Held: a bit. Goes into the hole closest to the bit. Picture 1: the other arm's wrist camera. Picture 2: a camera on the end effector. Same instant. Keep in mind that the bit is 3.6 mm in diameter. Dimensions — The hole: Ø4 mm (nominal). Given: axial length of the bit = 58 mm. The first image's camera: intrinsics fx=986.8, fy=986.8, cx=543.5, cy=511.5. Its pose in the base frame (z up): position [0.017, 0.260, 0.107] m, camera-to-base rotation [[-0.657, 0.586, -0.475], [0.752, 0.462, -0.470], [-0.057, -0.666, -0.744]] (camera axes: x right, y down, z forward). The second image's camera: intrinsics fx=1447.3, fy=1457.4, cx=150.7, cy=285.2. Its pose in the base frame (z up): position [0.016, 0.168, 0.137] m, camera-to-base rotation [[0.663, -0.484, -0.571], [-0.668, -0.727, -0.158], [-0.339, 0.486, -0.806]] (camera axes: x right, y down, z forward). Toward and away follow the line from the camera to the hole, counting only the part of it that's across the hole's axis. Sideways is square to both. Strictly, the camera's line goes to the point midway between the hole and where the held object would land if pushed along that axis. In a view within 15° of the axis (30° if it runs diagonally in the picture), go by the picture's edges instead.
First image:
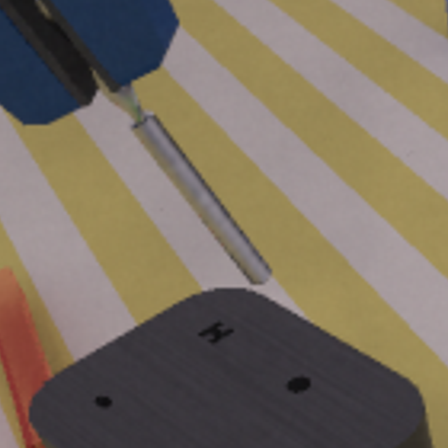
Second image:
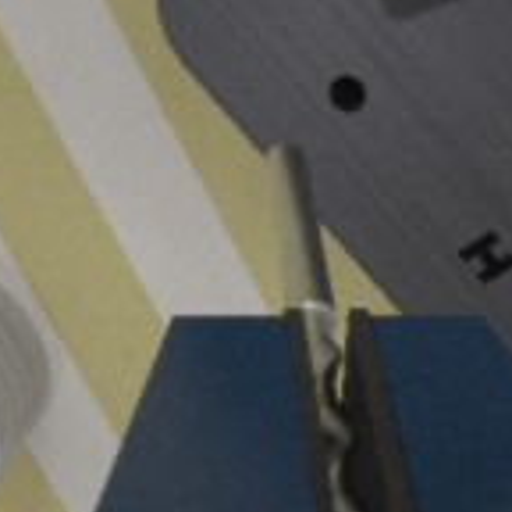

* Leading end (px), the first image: [262, 278]
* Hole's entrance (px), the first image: [298, 384]
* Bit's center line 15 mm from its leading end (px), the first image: [196, 191]
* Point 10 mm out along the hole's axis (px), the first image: [283, 335]
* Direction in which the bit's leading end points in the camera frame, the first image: [0.39, 0.60, 0.69]
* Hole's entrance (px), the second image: [347, 94]
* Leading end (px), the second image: [285, 161]
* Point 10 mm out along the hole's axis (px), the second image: [323, 134]
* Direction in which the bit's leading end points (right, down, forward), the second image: [0.00, -0.52, 0.85]
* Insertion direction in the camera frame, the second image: [0.34, -0.49, 0.81]
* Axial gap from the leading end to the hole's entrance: 22 mm
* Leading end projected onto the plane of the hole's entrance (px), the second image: [344, 67]
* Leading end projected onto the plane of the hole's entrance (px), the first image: [300, 395]
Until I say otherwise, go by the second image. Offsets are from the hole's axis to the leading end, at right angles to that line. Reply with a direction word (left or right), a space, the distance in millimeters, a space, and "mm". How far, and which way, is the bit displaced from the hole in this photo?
left 2 mm
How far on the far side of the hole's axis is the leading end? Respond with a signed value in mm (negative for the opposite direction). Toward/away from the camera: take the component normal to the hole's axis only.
-2
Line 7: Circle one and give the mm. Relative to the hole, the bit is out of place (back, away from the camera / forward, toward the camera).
Forward, toward the camera, 2 mm
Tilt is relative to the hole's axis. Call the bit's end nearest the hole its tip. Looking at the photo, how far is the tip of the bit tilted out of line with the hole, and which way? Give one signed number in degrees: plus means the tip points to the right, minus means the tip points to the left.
-18°
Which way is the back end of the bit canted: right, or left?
It's canted right.
